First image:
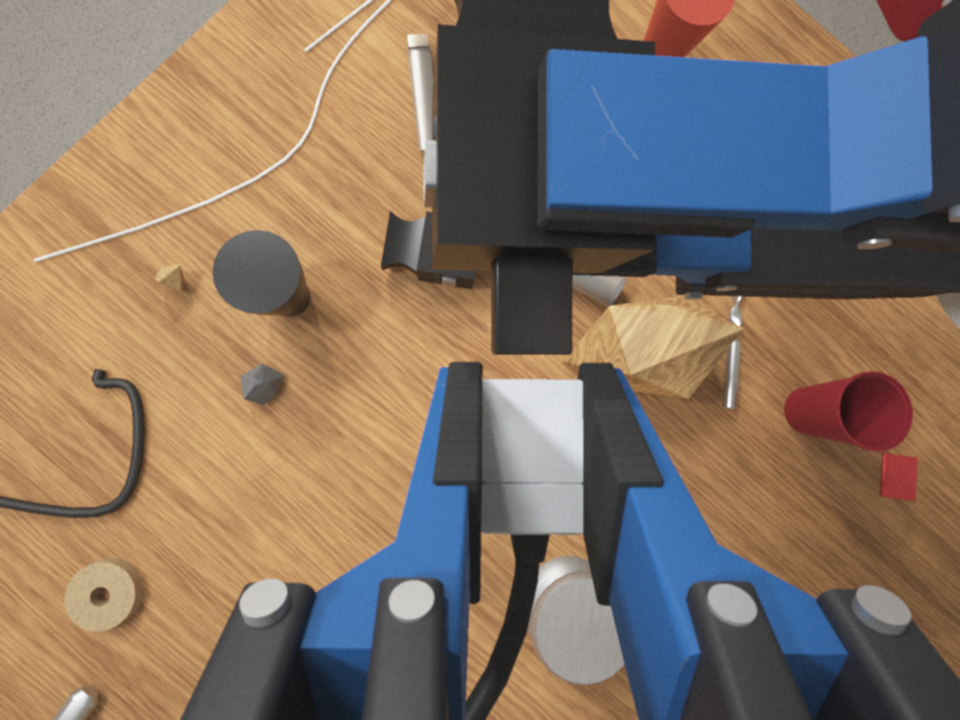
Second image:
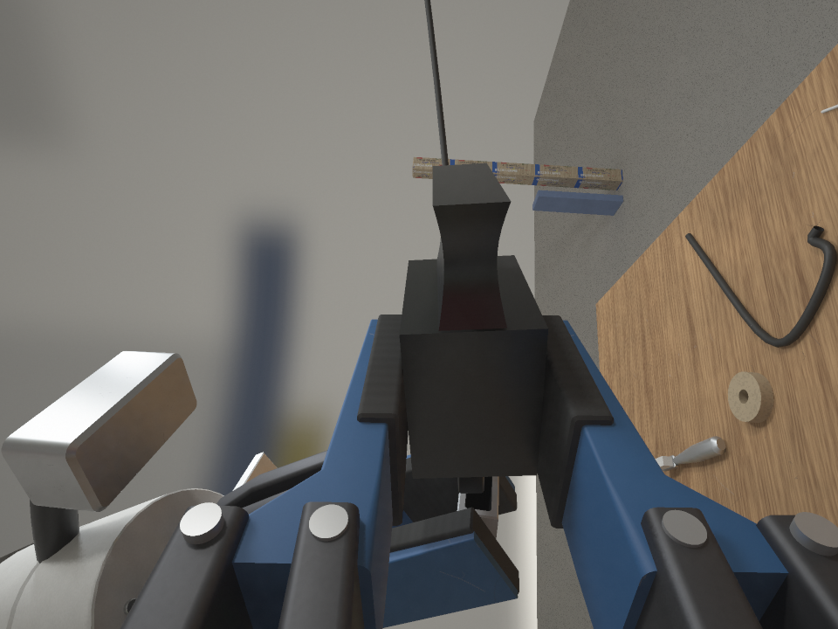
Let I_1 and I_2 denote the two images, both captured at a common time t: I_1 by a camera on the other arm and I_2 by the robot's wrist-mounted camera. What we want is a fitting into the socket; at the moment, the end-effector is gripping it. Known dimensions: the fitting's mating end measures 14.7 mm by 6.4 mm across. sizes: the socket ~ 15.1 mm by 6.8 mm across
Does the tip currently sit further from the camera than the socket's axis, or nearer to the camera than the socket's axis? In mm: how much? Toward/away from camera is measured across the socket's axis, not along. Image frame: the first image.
3 mm nearer

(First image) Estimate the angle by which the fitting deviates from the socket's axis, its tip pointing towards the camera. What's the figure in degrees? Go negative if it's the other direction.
-3

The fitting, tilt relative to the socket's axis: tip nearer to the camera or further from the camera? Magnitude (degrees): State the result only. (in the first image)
3° further

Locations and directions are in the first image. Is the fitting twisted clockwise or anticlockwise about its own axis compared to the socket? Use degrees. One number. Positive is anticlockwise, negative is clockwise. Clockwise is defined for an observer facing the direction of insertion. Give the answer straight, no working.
8
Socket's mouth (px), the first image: x=530, y=379
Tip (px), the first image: x=531, y=354
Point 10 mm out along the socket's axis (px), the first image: x=530, y=329
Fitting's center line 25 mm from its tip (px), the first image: x=531, y=224
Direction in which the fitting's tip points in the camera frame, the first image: [0.00, 1.00, 0.01]
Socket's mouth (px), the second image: x=479, y=486
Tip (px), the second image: x=469, y=472
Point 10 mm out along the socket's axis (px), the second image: x=481, y=459
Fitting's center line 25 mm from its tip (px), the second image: x=467, y=396
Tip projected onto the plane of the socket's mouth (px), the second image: x=468, y=484
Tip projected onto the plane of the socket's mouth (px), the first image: x=530, y=379
